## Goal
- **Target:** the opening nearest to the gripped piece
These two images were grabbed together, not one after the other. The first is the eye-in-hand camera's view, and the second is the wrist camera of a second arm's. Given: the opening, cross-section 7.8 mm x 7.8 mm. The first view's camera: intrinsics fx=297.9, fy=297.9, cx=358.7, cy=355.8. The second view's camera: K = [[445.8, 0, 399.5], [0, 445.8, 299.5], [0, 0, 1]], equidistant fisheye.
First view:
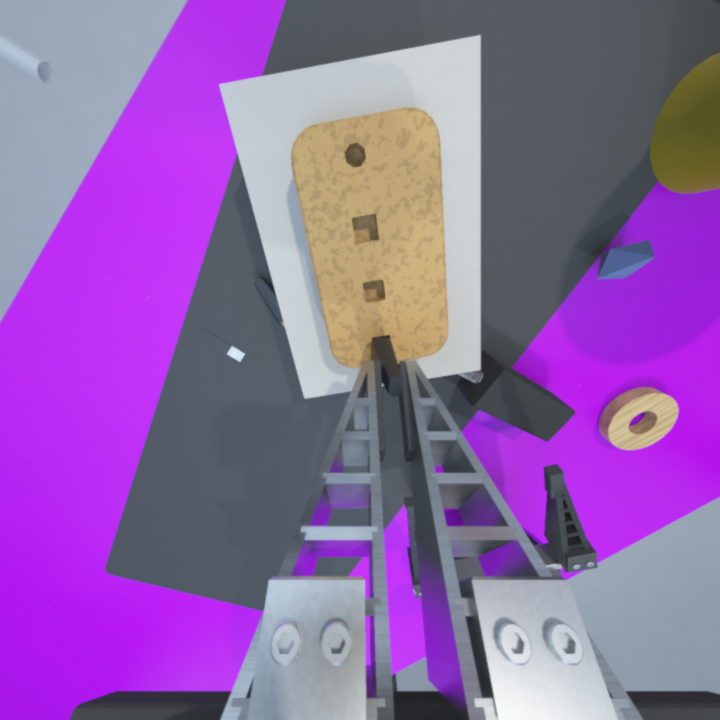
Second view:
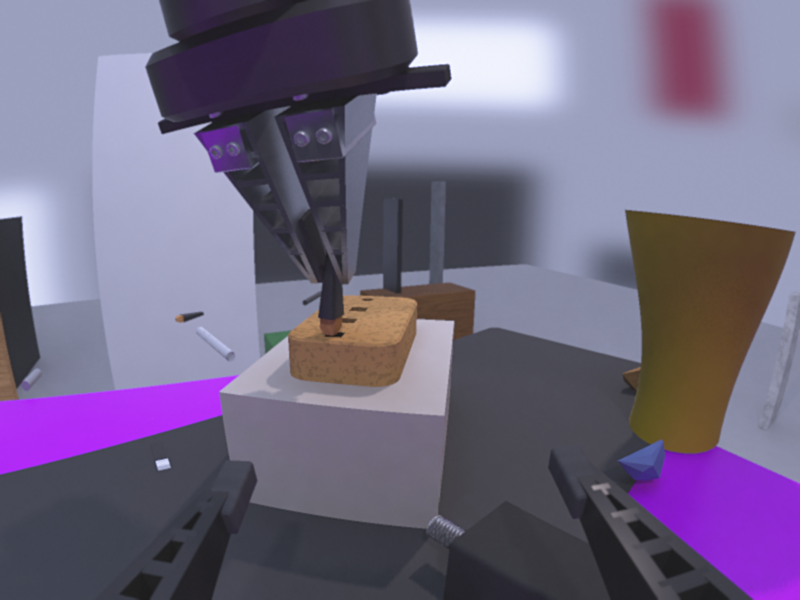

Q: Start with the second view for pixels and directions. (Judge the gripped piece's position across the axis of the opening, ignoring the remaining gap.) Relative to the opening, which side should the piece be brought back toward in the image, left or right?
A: Right

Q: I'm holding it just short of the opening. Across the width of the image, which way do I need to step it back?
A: To the right.

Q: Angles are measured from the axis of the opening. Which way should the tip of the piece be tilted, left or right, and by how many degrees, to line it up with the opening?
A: Right, 3 degrees

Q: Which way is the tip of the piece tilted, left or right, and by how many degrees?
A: Left, 3 degrees

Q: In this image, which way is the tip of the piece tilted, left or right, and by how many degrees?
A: Left, 3 degrees
